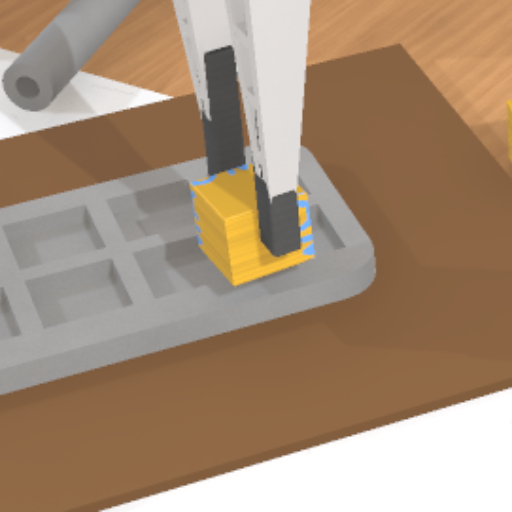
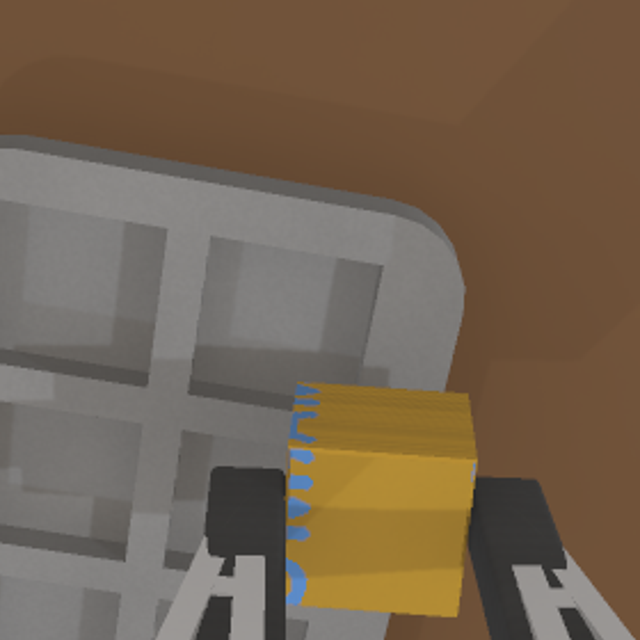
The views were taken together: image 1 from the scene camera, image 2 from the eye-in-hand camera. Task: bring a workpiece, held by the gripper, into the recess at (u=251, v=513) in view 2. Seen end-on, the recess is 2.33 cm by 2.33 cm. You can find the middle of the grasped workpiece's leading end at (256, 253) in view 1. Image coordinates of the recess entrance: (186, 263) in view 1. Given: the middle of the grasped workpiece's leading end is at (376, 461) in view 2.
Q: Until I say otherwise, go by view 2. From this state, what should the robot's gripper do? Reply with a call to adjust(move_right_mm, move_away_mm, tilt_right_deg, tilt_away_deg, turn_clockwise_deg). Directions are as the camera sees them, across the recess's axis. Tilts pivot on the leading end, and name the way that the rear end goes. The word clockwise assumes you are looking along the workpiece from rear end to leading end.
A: adjust(-17.6, 12.8, 2, 0, 7)

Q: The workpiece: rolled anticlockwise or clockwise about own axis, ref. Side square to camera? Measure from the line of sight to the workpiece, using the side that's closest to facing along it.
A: Clockwise
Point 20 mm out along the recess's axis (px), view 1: (177, 200)
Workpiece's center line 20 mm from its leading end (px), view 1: (247, 187)
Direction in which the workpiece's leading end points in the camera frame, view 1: [0.07, 0.90, 0.44]
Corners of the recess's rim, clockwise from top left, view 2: (182, 430), (343, 455), (315, 590), (162, 567)
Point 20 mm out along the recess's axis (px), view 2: (243, 587)
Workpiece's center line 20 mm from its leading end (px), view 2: (375, 536)
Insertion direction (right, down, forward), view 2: [0.00, -0.45, 0.89]
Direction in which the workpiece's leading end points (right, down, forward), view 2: [0.04, -0.46, 0.89]
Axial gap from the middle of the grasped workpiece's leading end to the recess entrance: 7.8 mm
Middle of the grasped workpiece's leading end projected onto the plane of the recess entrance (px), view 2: (374, 436)
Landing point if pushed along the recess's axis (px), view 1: (259, 278)
